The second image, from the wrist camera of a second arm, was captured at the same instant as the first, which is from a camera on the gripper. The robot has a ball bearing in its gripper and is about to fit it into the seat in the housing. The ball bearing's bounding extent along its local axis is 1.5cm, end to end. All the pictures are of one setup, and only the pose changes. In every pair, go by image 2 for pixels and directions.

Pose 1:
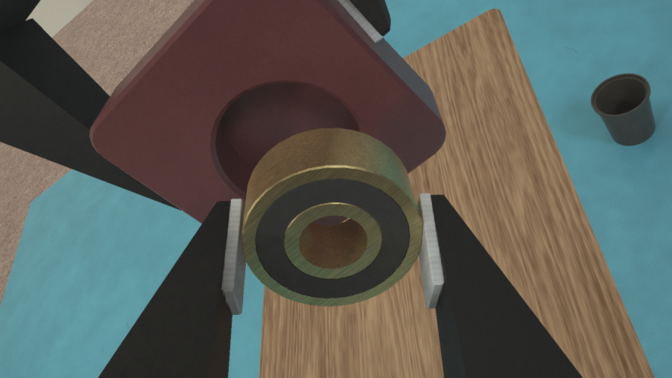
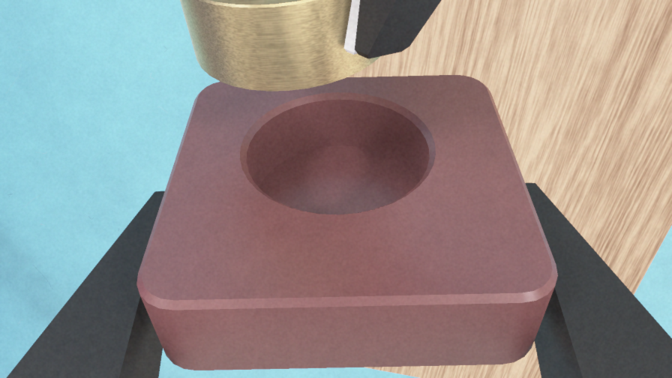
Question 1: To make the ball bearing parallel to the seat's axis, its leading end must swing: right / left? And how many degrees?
left, 3°

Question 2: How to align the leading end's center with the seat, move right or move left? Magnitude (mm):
right, 7.2 mm

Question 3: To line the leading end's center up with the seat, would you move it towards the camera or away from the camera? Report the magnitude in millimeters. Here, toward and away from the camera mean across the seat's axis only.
towards, 6.7 mm

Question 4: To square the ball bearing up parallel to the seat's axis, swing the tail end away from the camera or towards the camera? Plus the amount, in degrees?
0°
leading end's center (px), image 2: (293, 36)

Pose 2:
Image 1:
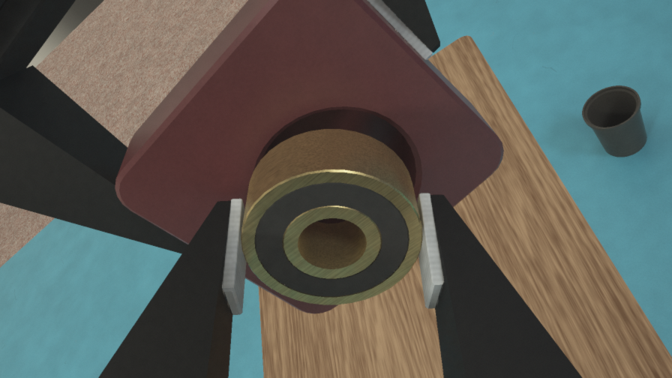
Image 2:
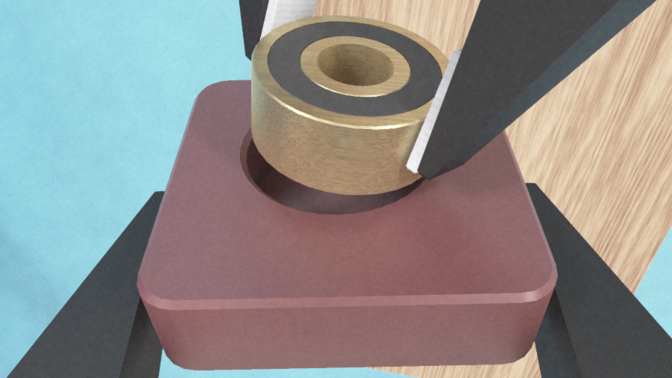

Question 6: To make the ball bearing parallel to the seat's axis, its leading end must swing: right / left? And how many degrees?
right, 7°

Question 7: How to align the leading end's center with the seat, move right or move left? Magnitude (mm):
left, 1.8 mm

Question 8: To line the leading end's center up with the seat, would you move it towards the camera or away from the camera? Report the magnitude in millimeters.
away, 1.5 mm

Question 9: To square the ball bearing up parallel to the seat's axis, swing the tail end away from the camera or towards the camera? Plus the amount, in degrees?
away, 1°
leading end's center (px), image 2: (346, 129)

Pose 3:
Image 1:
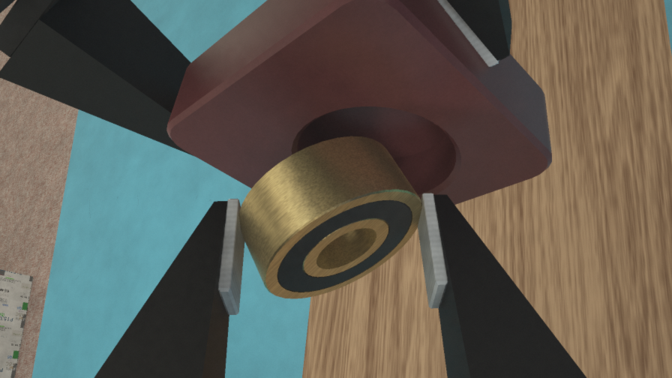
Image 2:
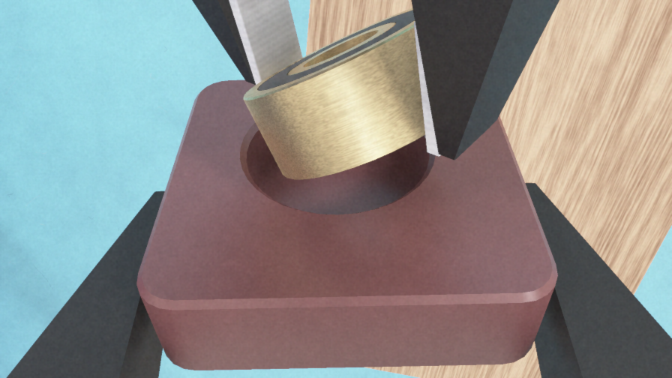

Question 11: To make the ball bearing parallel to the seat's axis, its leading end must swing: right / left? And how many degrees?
left, 24°

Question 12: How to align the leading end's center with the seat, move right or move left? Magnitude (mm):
left, 7.2 mm

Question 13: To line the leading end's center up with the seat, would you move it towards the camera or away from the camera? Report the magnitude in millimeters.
away, 10.0 mm

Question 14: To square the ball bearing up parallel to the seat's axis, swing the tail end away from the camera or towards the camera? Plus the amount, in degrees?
towards, 22°
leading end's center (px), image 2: (375, 125)
